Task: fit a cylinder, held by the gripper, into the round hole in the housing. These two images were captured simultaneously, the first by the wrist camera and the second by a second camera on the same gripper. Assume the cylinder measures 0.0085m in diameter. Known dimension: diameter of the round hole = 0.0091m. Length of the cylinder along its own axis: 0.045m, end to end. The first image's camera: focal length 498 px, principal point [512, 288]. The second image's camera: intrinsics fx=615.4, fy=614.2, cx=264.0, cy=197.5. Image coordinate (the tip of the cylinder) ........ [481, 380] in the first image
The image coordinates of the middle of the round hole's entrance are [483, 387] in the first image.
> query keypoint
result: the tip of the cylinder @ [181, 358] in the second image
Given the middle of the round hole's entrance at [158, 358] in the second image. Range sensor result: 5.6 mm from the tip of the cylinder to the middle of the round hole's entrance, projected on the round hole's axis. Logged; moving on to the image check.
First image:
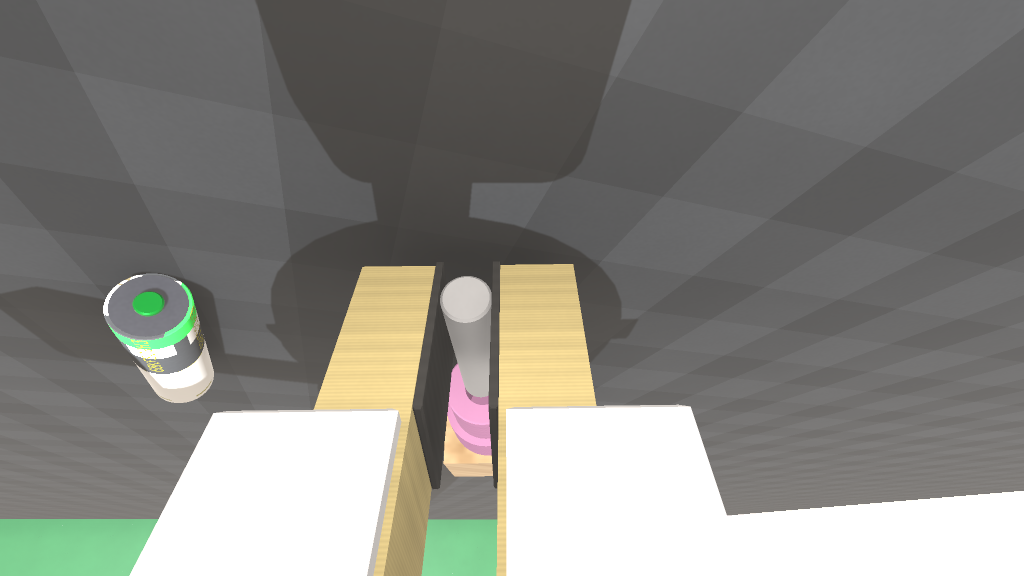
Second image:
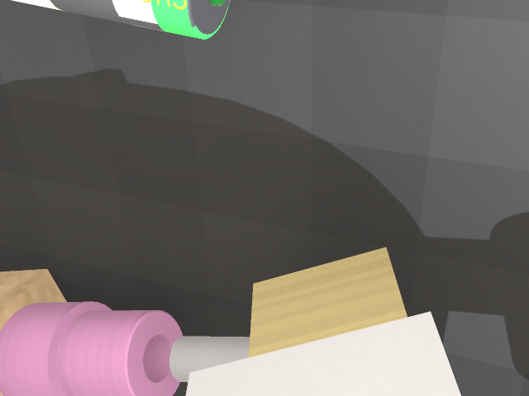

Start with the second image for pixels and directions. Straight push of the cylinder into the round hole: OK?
Yes. It's lined up and straight, so guide it straight in.
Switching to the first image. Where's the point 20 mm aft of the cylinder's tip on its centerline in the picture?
[476, 352]
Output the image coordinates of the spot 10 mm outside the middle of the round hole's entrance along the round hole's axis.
[480, 374]
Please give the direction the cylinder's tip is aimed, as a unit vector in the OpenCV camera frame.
[0.00, 0.46, 0.89]
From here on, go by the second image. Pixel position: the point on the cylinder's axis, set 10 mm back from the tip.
[225, 360]
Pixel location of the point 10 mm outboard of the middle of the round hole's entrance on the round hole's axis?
[200, 359]
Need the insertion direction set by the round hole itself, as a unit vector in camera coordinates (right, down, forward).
[-0.88, 0.10, 0.47]
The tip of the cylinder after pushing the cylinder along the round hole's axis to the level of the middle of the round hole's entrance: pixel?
[157, 358]
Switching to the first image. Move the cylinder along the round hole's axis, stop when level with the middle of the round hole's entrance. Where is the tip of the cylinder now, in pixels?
[482, 387]
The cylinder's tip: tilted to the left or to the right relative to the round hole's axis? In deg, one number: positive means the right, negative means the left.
0
